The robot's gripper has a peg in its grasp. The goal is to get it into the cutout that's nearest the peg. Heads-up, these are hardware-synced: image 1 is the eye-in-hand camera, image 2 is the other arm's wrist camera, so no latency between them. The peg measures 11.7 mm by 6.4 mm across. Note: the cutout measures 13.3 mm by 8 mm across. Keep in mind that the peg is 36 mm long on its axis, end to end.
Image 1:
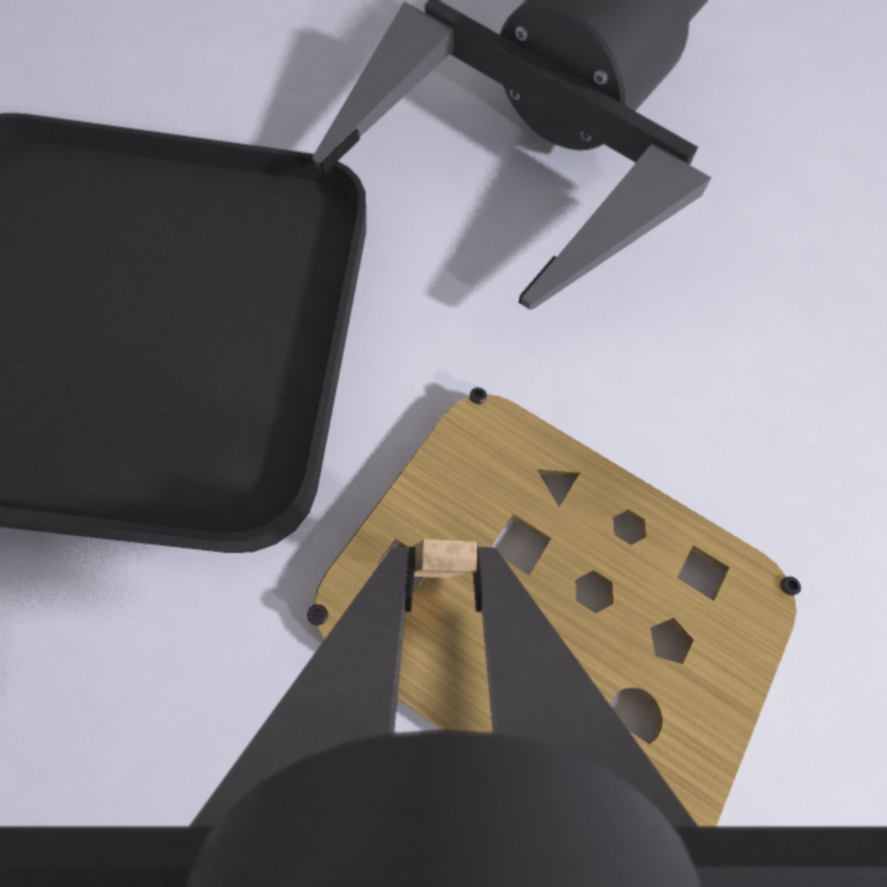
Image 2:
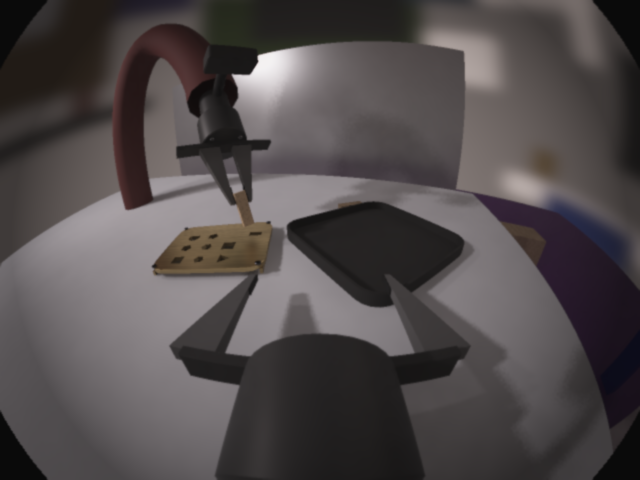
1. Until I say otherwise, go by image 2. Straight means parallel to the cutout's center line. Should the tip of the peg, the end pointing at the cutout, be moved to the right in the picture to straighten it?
No

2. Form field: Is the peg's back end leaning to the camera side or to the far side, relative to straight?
The back end leans 9° to the far side.

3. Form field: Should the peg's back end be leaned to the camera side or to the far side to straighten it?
The back end should be leaned 9° to the camera side.

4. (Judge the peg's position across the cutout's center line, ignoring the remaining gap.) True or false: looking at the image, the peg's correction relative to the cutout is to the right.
True

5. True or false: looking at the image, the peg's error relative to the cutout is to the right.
False
